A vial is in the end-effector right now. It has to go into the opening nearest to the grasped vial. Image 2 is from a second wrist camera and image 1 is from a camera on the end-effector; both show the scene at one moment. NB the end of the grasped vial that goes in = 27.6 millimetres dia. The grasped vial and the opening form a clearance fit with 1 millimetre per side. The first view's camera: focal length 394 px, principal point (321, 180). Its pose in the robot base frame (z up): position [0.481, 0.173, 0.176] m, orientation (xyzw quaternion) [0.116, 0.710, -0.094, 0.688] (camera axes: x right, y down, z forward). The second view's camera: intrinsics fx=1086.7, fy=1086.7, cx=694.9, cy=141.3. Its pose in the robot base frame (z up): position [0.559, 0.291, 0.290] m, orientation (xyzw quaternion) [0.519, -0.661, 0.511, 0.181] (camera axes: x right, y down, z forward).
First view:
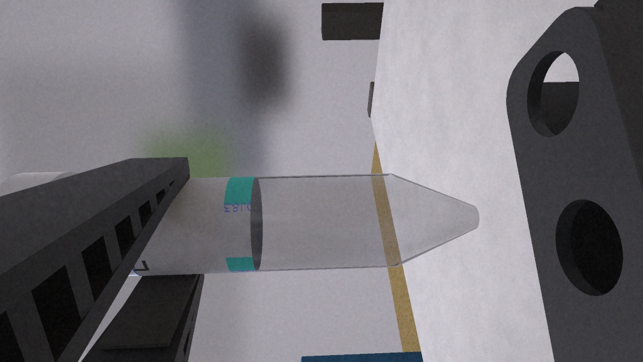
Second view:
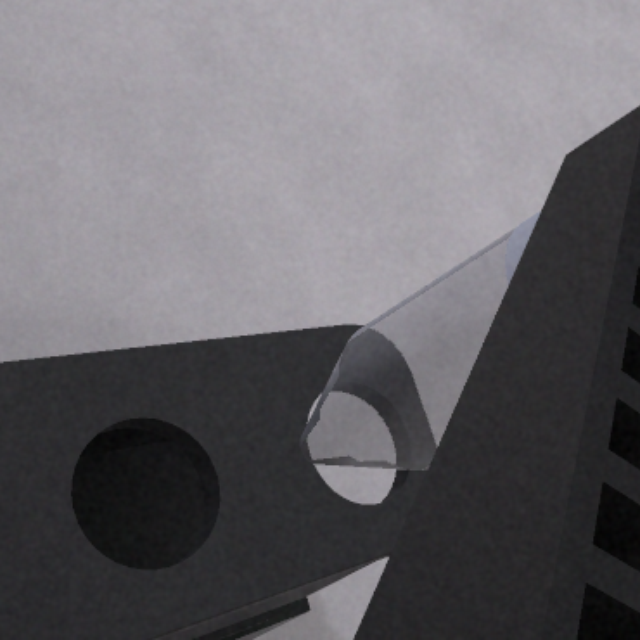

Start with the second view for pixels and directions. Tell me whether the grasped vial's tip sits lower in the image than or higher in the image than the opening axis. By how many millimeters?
lower, 9.1 mm
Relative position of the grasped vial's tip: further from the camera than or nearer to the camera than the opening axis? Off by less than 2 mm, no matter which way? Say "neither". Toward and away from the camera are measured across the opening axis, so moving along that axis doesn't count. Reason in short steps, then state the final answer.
The second view: tip at (316, 446), opening at (149, 491)
The first view: tip at (474, 217), opening at (585, 246)
Let g be the gap along the axis, d the offset away from the second view's camera, and s the offset downward in the second view
s ≈ 9.1 mm
In the second view it looks 26.1 mm out along the axis: 0.57 g + 0.82 d - 0.03 s = 26.1
In the first view it looks 26.5 mm out along the axis: 0.82 g + 0.22 d - 0.53 s = 26.5
Solving: g = 36.3 mm, d = 6.9 mm
=> further
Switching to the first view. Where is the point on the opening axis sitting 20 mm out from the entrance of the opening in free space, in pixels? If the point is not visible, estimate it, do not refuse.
(522, 248)
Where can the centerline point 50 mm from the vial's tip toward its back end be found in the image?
(307, 222)
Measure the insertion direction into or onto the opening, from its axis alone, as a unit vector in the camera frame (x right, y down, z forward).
[1.00, -0.03, 0.04]
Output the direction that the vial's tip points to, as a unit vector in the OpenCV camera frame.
[1.00, -0.03, 0.04]
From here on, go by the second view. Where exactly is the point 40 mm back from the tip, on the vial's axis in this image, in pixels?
(464, 358)
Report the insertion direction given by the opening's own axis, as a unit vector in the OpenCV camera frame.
[-0.77, 0.49, 0.41]
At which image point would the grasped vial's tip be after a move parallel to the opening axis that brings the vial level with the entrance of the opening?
(200, 514)
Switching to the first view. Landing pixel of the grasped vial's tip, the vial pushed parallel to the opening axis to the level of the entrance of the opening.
(593, 213)
